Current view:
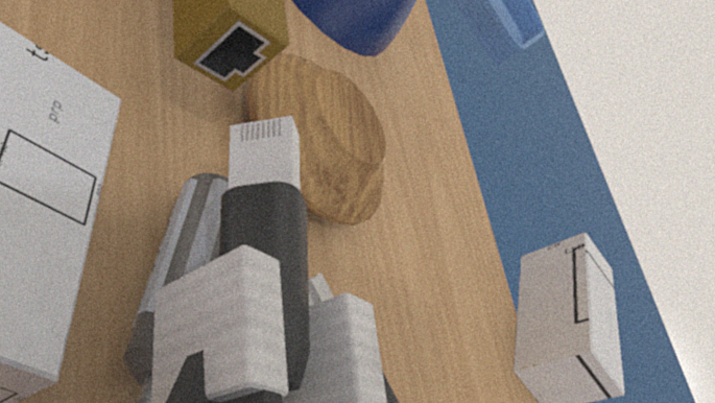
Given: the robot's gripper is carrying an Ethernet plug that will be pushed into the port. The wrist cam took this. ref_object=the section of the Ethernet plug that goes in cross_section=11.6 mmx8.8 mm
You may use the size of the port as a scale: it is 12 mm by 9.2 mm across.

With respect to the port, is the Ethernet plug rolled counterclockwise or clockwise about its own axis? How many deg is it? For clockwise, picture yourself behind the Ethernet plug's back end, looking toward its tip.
31 deg clockwise

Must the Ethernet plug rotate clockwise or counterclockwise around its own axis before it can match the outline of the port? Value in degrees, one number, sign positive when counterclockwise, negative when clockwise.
31

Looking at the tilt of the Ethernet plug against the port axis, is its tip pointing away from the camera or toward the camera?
toward

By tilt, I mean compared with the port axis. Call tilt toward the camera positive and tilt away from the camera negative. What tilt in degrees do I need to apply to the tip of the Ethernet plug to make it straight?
-5°

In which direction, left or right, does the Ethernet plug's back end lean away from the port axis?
left

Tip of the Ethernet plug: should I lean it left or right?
Left.

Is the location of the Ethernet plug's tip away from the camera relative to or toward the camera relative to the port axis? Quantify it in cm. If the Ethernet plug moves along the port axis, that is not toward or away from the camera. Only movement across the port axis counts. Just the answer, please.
0.3 cm away
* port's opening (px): (231, 52)
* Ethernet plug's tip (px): (265, 129)
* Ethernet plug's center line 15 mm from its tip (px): (264, 200)
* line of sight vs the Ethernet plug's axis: 56 deg
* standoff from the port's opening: 1.8 cm
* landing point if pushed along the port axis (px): (257, 59)
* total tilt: 7 deg
